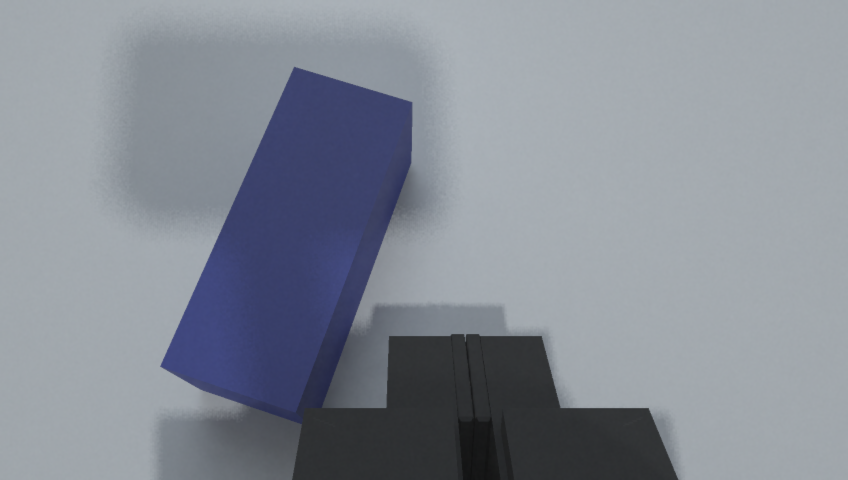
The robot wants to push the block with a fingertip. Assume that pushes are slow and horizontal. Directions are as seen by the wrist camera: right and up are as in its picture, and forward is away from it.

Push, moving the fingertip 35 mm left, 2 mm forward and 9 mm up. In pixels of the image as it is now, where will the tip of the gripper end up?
[264, 325]

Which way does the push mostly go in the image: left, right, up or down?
left

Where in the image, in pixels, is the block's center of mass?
[304, 249]

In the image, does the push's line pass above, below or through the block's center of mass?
Below it

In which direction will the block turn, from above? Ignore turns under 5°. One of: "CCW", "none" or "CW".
CW

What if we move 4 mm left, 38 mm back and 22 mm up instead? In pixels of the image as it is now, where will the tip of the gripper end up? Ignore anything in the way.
[443, 255]

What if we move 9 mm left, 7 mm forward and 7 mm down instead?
[413, 406]

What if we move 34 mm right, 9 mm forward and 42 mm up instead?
[641, 144]
